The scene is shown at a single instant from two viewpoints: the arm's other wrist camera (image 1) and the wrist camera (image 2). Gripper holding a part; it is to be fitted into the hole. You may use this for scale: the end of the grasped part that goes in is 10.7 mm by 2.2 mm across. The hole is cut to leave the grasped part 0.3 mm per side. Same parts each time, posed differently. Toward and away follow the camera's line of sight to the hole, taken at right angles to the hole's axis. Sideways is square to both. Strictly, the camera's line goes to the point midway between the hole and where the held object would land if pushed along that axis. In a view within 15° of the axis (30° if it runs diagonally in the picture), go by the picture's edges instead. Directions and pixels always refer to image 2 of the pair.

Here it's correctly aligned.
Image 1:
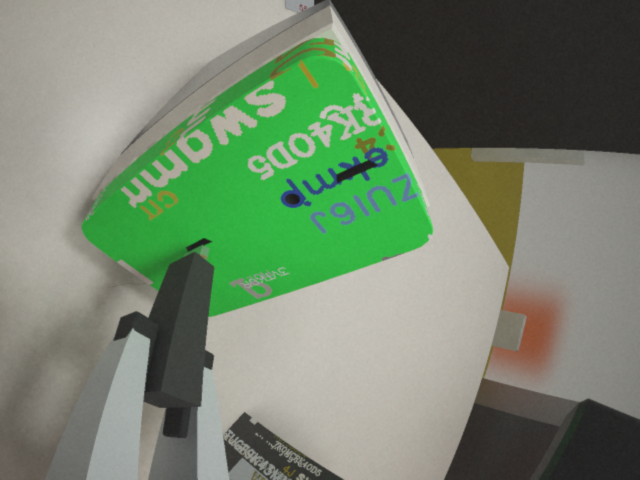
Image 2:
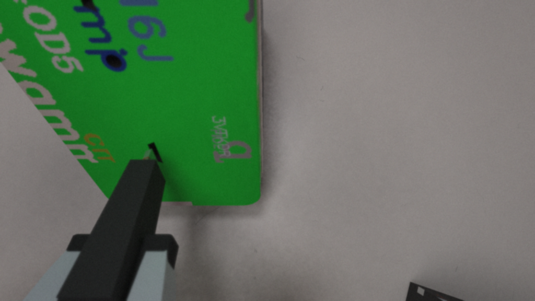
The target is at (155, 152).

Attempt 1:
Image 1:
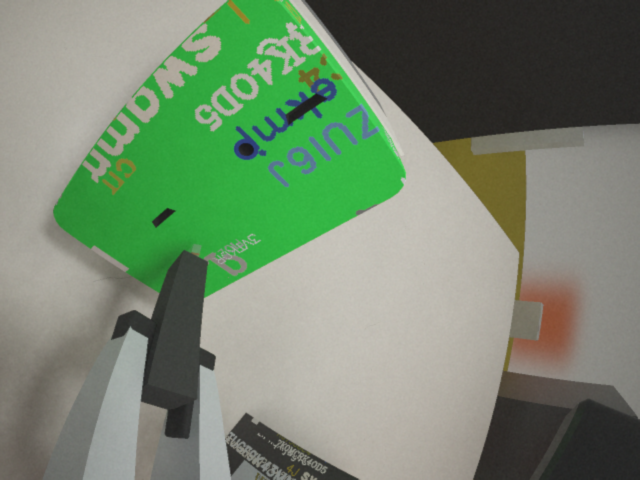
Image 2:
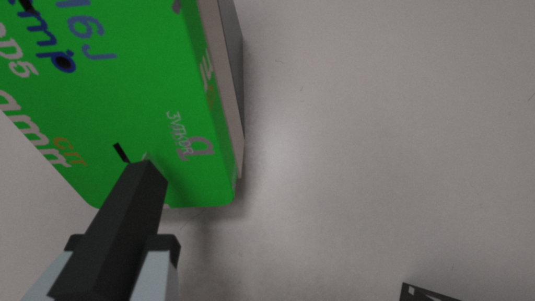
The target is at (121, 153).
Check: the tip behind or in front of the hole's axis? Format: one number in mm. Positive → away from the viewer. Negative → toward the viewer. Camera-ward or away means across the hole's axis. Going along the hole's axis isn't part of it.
-7.9
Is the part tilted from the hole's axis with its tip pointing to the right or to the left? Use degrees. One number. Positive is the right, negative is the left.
0
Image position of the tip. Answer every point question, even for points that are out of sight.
(153, 161)
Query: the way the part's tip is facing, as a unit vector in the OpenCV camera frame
[0.01, -0.71, 0.71]

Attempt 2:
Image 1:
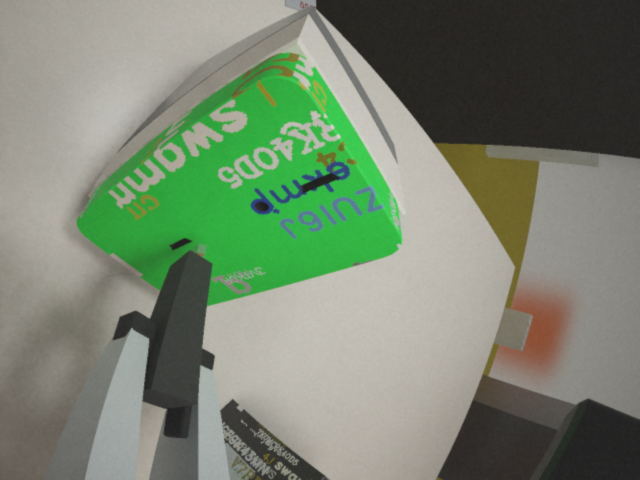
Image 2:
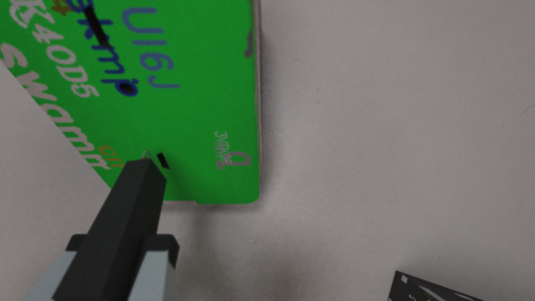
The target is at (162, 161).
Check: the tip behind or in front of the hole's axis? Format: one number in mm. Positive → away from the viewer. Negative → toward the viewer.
-9.4
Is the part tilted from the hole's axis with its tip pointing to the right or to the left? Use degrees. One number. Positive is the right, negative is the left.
+2
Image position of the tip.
(152, 158)
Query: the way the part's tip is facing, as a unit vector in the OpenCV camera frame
[0.00, -0.75, 0.66]
